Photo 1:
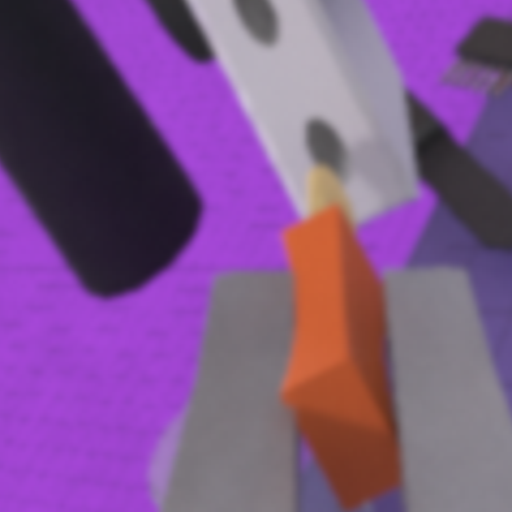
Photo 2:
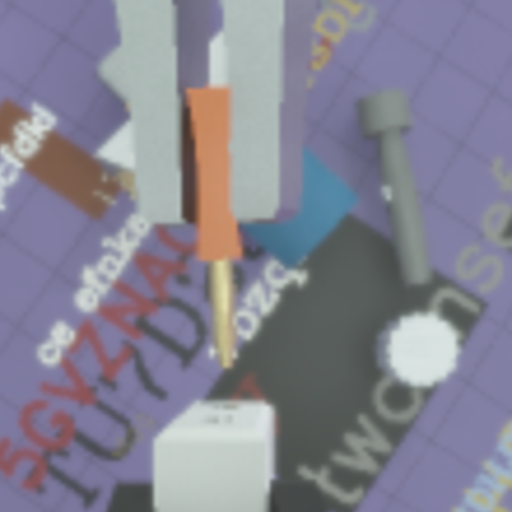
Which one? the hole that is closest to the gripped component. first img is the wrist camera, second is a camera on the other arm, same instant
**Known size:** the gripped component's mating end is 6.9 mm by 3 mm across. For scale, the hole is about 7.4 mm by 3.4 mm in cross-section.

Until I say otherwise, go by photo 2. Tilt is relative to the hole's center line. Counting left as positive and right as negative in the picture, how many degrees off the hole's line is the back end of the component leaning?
3°
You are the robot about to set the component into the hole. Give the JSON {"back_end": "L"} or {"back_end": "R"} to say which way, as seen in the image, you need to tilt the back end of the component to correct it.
{"back_end": "R"}
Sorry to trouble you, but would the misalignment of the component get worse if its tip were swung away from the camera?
Yes
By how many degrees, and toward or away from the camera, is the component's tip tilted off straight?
5 degrees, away from the camera.
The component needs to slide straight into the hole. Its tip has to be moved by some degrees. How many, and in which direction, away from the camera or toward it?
5 degrees, toward the camera.
